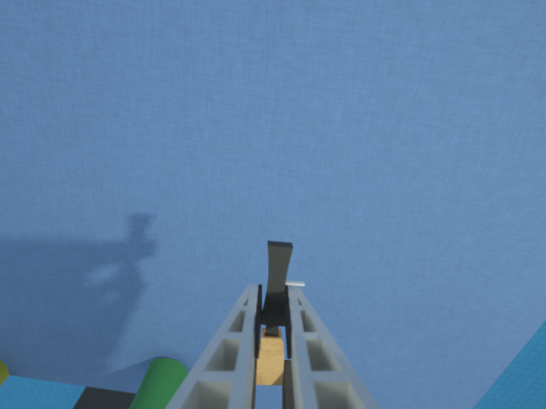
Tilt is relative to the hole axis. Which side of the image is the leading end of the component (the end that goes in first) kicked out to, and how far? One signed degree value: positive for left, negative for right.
2°
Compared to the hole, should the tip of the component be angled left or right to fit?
Right.
